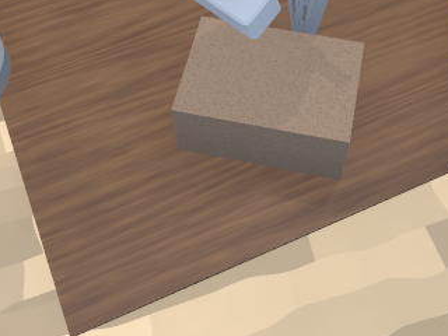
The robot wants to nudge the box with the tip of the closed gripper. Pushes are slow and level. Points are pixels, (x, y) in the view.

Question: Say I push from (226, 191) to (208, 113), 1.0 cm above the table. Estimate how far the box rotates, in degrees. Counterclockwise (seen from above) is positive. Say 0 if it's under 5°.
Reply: -31
